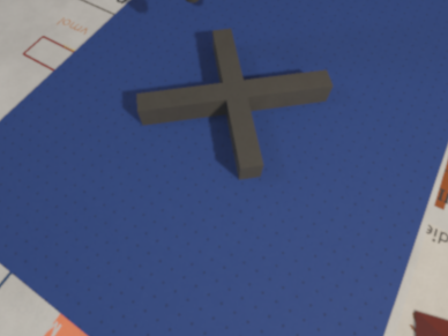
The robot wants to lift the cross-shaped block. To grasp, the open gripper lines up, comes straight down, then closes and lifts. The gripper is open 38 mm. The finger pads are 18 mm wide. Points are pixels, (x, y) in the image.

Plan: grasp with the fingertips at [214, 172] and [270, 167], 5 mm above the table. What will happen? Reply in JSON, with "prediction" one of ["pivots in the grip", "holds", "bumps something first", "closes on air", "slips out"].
{"prediction": "holds"}
